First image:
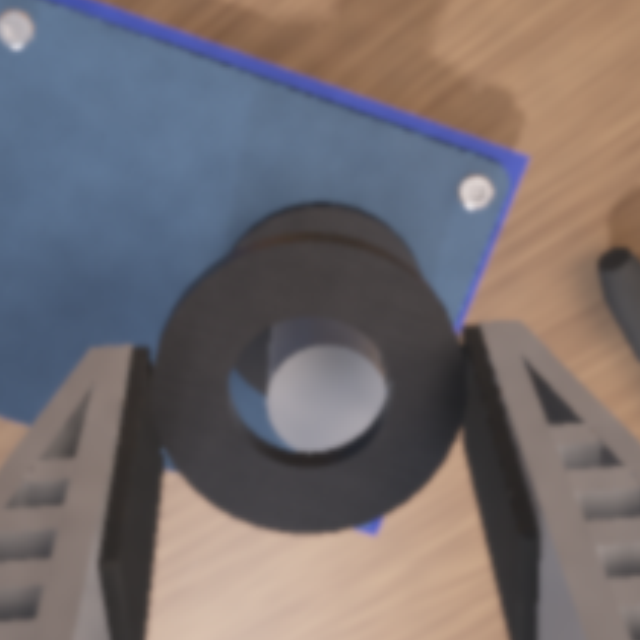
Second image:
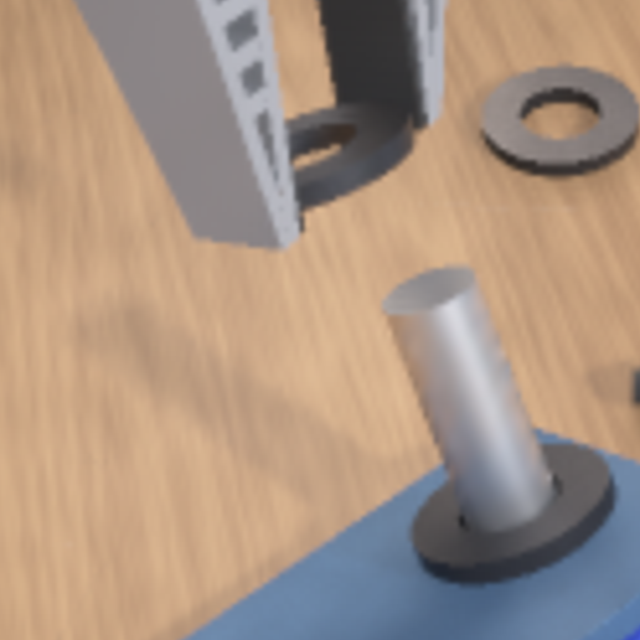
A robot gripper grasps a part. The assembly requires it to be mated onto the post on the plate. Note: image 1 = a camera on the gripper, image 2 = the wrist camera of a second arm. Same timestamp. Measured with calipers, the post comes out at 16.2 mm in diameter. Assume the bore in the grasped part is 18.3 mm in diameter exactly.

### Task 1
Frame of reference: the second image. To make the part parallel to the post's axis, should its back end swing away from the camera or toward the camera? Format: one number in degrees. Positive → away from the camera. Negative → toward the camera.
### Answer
+1
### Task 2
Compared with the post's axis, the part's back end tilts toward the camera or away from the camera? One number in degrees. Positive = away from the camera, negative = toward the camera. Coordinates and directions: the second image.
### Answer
-1
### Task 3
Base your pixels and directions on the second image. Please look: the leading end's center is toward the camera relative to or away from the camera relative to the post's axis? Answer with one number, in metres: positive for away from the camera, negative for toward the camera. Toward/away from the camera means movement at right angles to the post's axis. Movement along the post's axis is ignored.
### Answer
+0.006
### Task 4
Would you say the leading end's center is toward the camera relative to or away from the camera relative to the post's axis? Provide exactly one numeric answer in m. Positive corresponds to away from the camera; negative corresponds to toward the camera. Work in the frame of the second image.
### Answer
+0.006
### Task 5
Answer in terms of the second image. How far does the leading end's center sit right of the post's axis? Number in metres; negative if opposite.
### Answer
-0.011
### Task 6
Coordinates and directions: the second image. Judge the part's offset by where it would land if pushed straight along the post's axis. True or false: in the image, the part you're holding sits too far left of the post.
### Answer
True
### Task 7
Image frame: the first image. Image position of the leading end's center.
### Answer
(309, 379)
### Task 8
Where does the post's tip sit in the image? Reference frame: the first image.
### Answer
(327, 401)
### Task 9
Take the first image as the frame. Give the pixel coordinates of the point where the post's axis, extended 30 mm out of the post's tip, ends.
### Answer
(333, 499)
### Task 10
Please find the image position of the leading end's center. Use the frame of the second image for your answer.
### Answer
(311, 171)
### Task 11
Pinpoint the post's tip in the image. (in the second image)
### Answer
(428, 290)
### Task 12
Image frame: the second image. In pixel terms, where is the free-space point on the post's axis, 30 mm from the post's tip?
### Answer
(365, 123)
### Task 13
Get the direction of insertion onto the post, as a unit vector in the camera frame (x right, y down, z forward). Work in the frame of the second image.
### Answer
[0.32, 0.89, 0.32]
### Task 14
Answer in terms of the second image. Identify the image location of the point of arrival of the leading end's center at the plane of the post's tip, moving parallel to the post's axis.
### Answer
(362, 300)
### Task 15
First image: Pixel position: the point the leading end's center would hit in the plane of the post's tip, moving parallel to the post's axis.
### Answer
(307, 316)
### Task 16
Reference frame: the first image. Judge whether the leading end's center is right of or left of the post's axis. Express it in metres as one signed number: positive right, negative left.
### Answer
-0.002
